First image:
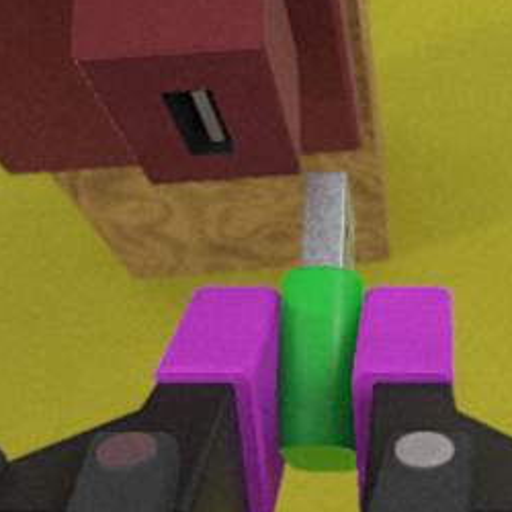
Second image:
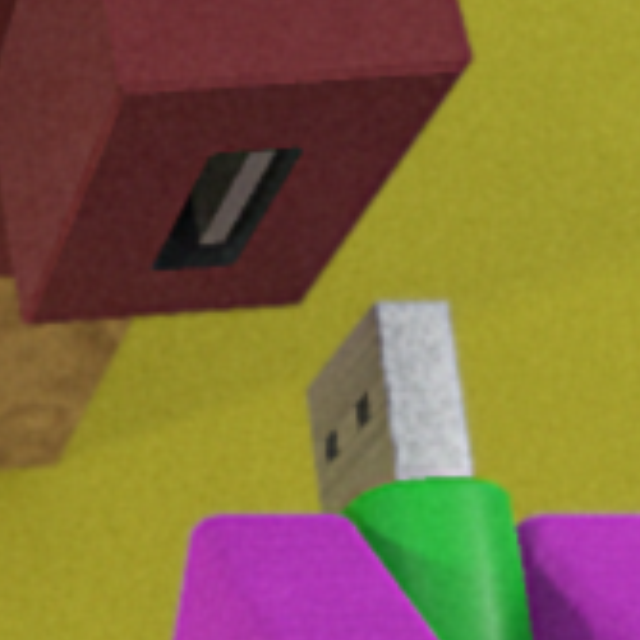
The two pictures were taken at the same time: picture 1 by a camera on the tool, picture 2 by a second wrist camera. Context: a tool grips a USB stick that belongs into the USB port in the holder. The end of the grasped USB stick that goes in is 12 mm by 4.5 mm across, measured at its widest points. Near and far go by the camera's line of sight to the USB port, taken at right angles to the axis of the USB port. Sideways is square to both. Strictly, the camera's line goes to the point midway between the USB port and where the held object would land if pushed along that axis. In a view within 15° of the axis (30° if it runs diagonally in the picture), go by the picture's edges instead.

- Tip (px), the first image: (331, 196)
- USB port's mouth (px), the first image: (200, 124)
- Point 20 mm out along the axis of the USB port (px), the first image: (200, 302)
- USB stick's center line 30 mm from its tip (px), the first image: (321, 450)
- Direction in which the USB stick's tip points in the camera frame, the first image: [0.00, -0.95, 0.30]
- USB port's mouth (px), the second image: (222, 212)
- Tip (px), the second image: (372, 345)
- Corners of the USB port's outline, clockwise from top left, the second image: (210, 153), (306, 146), (233, 265), (148, 271)
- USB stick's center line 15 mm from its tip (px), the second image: (403, 572)
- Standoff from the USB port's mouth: 3.2 mm
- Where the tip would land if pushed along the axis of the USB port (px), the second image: (362, 299)
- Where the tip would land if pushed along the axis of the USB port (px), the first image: (330, 171)
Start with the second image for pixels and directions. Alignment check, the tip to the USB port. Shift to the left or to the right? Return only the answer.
Left
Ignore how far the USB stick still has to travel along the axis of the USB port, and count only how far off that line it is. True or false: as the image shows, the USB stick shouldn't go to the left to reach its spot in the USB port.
False
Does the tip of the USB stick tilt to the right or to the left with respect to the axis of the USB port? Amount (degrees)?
Right, 4°
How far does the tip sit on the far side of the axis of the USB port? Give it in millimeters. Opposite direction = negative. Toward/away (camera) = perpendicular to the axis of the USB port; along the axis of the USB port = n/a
15.8
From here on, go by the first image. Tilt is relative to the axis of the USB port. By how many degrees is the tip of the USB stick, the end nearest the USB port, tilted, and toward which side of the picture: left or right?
4° to the right
